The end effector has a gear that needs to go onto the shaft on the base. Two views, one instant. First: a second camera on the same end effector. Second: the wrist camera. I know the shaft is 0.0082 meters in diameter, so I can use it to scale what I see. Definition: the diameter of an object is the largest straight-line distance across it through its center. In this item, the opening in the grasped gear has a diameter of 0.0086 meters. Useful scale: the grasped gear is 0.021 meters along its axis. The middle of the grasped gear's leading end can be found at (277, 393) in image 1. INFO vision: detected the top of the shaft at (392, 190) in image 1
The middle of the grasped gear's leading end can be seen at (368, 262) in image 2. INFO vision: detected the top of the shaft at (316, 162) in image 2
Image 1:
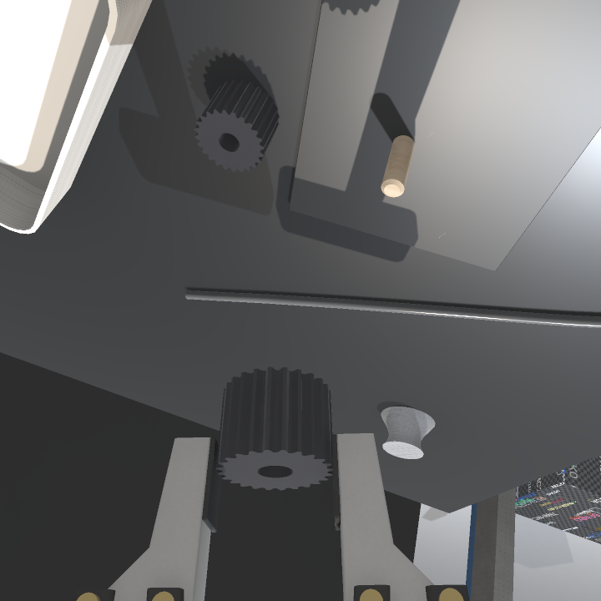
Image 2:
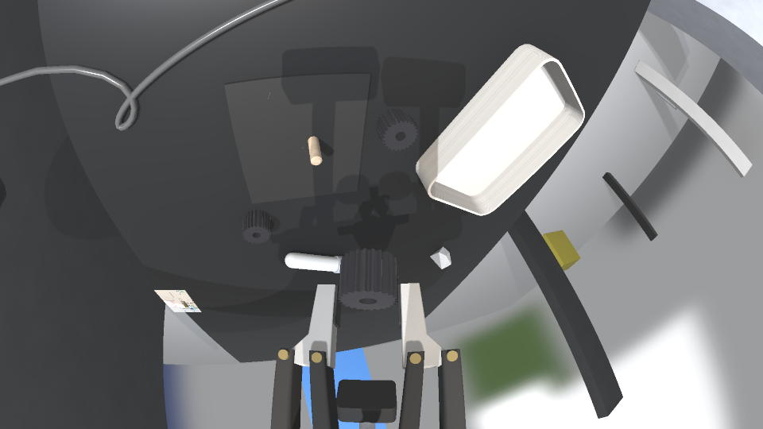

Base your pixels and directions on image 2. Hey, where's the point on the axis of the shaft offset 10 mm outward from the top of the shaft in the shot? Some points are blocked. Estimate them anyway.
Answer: (318, 171)

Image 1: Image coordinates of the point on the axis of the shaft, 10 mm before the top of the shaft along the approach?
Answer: (387, 209)

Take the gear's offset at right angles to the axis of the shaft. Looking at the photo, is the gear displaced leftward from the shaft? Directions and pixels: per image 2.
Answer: No

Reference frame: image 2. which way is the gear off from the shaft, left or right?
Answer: right

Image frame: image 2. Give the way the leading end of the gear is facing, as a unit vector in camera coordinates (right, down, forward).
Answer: [0.00, -0.79, 0.61]

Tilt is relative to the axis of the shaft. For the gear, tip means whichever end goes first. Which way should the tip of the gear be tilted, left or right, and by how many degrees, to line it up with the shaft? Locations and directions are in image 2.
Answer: Left, 16 degrees

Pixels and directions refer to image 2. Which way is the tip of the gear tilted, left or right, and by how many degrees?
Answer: Right, 16 degrees

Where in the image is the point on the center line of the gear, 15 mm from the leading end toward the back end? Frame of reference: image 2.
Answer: (368, 290)

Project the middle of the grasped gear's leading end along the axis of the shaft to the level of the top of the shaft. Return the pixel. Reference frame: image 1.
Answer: (346, 183)

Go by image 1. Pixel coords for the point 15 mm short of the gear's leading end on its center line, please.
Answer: (275, 448)

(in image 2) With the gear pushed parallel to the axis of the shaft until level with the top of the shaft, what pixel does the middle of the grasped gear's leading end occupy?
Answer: (339, 156)
